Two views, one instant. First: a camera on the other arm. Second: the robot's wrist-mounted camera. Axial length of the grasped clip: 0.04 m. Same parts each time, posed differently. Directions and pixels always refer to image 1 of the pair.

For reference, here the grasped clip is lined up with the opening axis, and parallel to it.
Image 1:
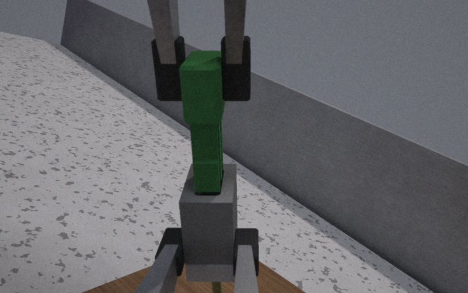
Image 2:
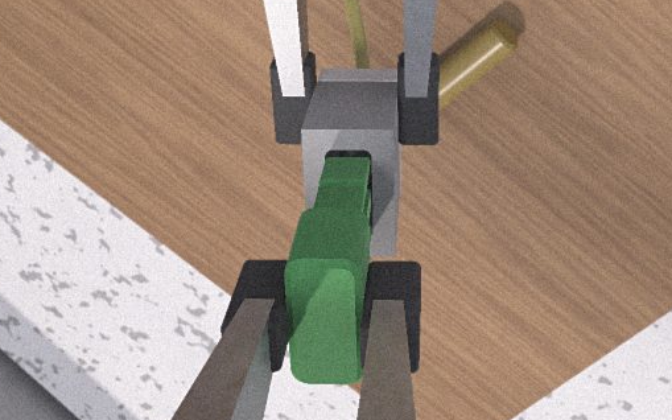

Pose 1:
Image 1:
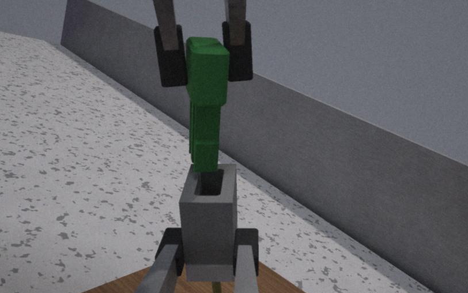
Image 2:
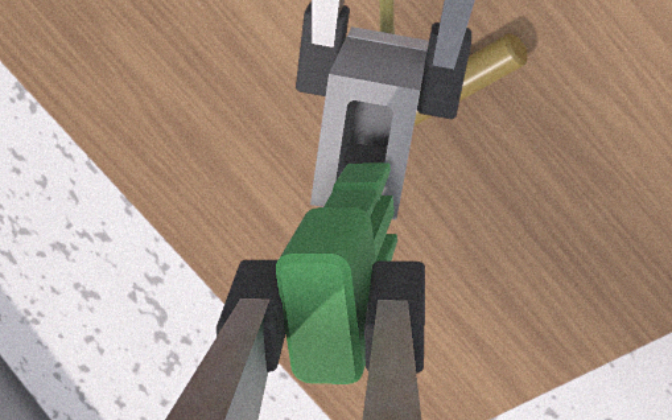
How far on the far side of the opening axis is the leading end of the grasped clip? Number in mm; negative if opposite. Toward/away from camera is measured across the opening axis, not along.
9.2

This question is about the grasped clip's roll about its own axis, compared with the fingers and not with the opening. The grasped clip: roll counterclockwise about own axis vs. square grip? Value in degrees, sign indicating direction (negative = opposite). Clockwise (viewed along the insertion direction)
5

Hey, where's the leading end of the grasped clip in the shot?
x=202, y=161

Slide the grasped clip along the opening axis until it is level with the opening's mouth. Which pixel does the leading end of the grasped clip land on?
x=203, y=169

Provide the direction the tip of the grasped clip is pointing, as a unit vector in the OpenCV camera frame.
[-0.09, 0.88, 0.46]

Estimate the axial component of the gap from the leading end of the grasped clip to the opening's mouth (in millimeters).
3.1 mm
